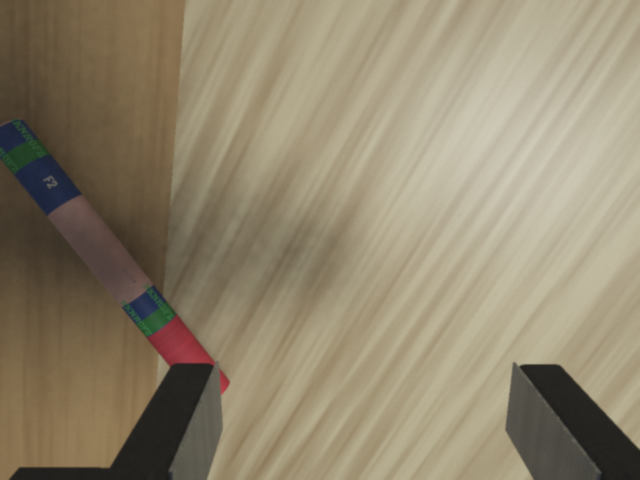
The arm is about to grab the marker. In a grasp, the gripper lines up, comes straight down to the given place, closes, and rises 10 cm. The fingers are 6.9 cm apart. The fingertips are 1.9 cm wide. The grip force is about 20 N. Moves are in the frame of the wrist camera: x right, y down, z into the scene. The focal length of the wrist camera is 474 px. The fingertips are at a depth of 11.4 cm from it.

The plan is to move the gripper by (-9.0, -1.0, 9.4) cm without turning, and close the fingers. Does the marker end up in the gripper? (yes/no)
yes

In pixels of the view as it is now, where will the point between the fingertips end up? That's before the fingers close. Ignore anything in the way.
(139, 301)

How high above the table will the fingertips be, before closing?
0.6 cm

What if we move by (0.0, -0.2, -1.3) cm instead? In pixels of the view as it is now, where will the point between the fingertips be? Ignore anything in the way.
(370, 406)

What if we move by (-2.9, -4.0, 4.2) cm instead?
(265, 232)

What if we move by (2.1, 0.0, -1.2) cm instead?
(466, 415)

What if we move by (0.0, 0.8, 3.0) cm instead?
(355, 389)
